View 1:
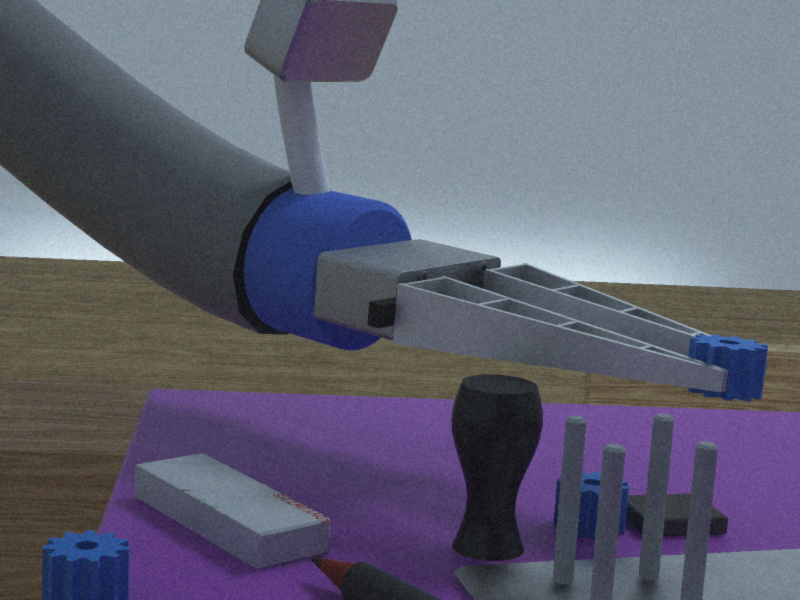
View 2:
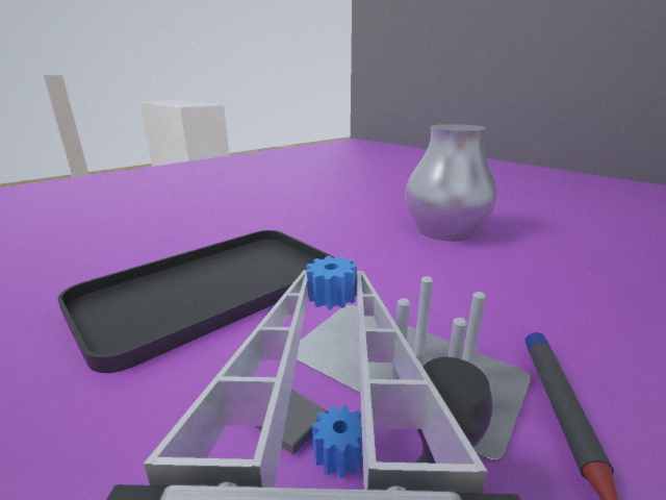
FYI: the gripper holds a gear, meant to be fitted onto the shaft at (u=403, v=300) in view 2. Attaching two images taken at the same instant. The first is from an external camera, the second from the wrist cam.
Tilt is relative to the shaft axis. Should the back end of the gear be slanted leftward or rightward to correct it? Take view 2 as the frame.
It should be slanted rightward.
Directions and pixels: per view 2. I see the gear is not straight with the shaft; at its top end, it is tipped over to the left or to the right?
It is tipped to the left.
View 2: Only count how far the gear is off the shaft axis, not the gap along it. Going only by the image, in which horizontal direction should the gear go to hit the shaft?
Rightward
